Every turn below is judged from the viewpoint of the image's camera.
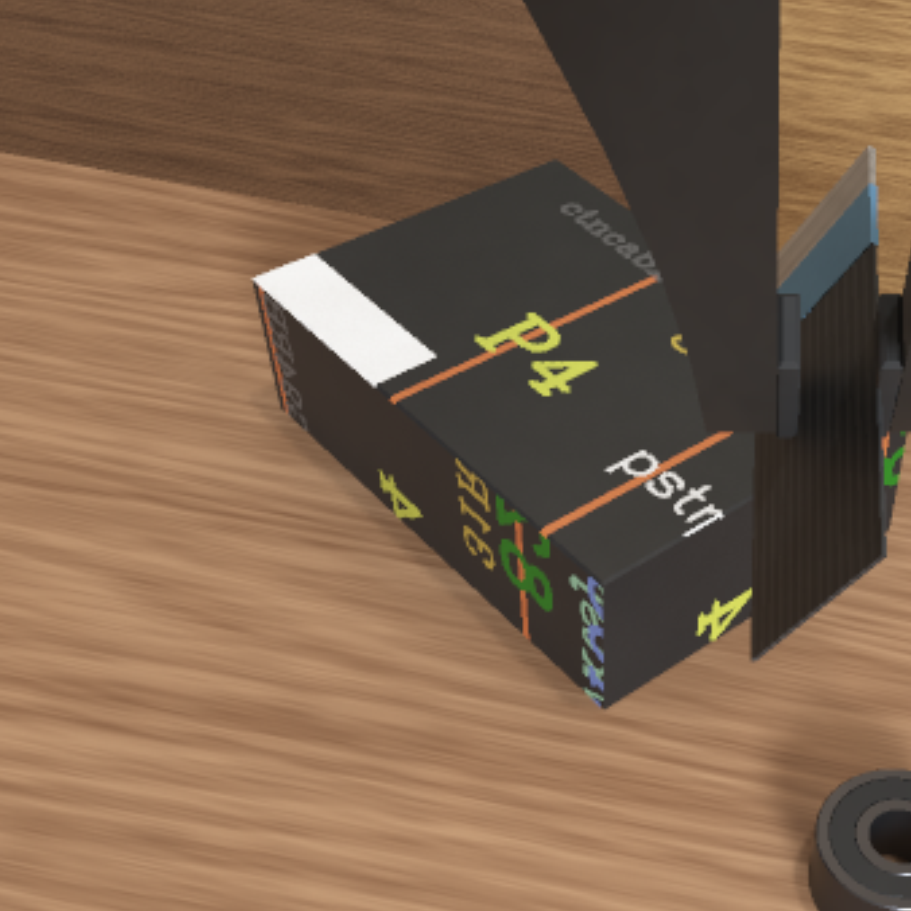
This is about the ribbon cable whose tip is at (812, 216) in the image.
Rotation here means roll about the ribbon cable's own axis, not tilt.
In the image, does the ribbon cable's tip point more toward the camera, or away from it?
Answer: away
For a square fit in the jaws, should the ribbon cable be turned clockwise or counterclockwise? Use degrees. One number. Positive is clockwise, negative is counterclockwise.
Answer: -31
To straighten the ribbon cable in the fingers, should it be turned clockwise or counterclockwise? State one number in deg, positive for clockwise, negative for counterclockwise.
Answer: -31
